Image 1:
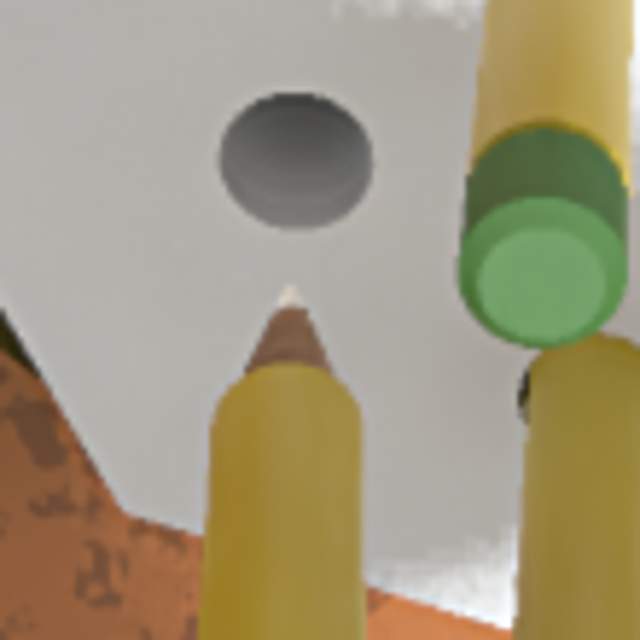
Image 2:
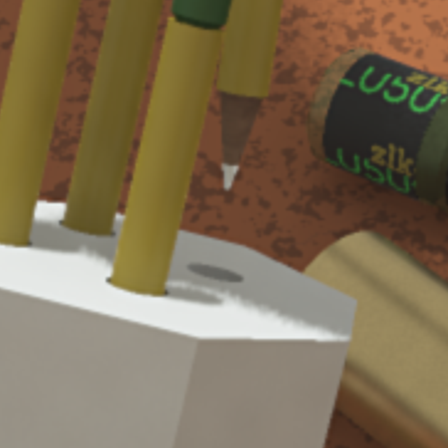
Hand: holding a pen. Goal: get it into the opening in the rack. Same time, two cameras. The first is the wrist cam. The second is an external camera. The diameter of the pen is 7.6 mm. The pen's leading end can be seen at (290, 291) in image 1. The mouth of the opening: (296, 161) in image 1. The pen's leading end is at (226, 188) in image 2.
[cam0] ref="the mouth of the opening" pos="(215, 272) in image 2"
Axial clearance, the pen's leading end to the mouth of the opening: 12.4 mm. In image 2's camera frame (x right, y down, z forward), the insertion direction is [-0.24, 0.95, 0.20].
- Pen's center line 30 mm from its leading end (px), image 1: (282, 604)
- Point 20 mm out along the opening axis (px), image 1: (261, 337)
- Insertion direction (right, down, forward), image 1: [-0.04, -0.35, 0.94]
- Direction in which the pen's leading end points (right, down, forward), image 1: [-0.12, -0.35, 0.93]
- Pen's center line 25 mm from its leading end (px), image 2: (253, 18)
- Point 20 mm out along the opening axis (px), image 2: (246, 141)
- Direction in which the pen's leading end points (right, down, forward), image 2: [-0.17, 0.96, 0.23]
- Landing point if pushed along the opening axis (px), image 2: (207, 269)
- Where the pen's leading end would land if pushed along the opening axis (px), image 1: (311, 185)

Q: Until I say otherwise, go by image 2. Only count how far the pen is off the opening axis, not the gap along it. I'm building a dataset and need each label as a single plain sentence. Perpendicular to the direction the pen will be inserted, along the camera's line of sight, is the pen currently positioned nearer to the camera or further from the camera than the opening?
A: It is positioned further from the camera.

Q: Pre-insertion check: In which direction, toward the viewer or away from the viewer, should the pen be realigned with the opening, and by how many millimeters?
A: Toward the viewer, 1.2 mm

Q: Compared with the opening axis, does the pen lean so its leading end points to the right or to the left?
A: Right

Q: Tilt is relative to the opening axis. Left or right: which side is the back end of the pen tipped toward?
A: Left

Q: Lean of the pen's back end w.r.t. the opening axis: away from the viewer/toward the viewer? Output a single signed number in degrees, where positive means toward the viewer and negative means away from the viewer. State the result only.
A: 1.2
